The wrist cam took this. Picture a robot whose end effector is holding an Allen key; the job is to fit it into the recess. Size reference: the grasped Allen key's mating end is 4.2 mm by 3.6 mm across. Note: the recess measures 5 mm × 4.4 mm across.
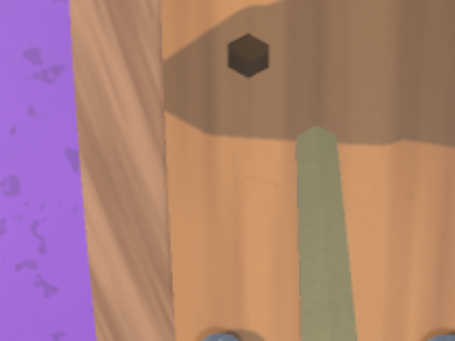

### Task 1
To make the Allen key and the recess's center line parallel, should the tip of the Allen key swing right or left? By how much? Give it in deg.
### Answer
1 degree right

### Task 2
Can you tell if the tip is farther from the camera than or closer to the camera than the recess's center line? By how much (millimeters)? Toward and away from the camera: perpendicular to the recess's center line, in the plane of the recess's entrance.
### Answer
2.6 mm farther

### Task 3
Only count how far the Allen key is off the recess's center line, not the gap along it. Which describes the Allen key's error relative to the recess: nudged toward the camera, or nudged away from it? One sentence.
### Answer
It's nudged away from the camera.

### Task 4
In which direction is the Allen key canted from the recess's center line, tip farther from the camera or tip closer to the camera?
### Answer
closer

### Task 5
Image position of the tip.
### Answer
(316, 144)

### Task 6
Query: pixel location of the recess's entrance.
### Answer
(248, 55)

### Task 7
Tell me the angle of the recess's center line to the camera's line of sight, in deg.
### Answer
20

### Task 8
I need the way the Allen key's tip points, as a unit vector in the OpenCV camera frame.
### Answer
[-0.02, -0.30, 0.95]

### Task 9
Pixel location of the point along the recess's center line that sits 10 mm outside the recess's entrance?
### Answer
(242, 91)

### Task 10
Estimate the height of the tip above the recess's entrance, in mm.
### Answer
15.0

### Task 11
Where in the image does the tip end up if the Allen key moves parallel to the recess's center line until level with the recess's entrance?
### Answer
(315, 84)

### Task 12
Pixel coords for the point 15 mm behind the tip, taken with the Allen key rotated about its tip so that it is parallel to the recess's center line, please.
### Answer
(317, 225)

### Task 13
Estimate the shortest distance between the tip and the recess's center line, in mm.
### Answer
7.7
